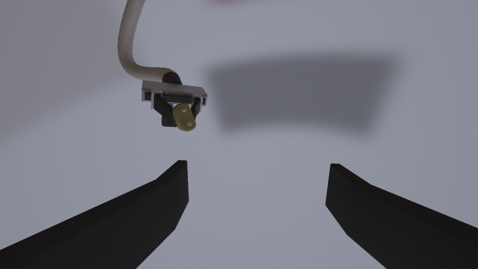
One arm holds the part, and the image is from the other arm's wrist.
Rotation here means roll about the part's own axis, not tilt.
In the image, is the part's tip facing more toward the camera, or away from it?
Toward

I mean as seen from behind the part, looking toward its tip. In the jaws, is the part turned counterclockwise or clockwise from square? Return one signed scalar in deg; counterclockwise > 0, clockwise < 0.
-23

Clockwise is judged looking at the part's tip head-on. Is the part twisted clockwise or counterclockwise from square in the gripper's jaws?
Counterclockwise

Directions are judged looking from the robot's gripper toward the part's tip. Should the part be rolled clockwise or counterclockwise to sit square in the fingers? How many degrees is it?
Counterclockwise, 23°

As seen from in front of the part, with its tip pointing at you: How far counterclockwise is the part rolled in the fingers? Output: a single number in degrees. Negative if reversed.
23
